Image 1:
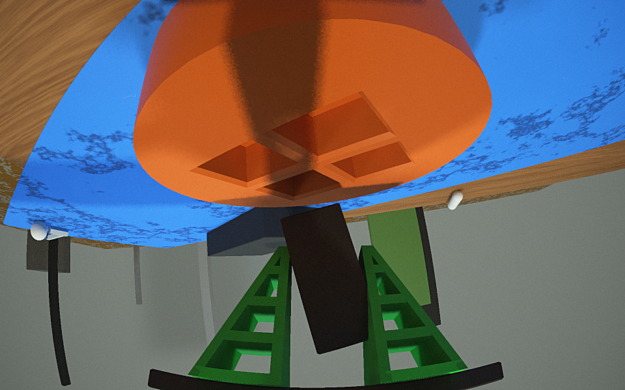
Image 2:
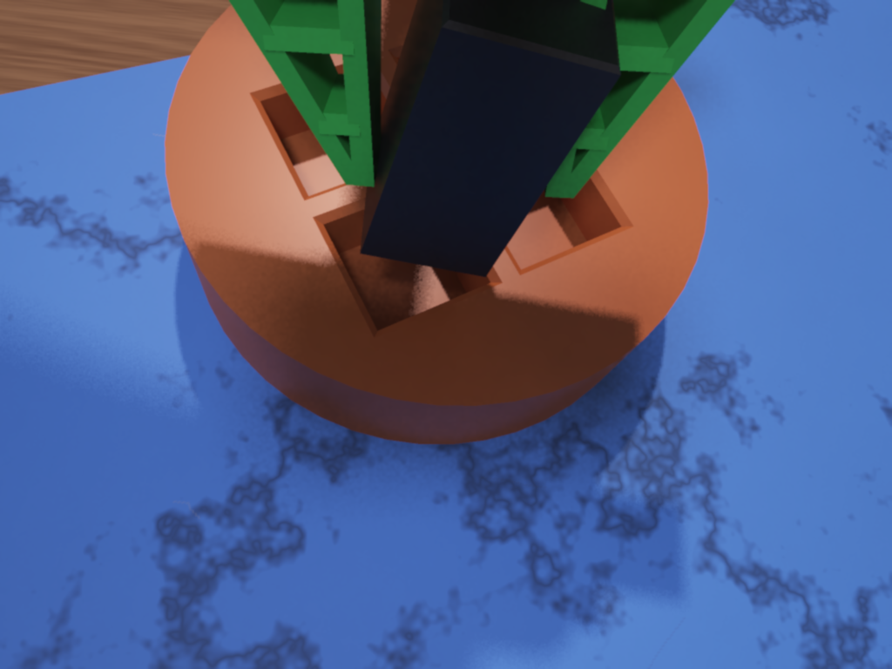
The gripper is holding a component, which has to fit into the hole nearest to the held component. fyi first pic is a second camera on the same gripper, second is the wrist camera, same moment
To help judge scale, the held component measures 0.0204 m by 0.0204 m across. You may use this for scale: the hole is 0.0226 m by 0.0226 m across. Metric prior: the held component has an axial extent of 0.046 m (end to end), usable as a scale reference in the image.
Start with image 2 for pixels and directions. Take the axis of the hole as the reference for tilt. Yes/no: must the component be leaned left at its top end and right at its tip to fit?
yes

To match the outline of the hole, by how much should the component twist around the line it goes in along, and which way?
Anticlockwise, 31°.

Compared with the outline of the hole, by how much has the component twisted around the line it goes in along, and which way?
Clockwise, 31°.

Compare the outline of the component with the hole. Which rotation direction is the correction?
Counterclockwise

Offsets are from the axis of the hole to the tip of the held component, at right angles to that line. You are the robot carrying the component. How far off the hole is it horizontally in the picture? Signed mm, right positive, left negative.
+2 mm

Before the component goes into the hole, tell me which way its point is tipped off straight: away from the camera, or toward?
Toward

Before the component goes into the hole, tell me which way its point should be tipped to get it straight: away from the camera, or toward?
Away

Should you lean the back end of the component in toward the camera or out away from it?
toward
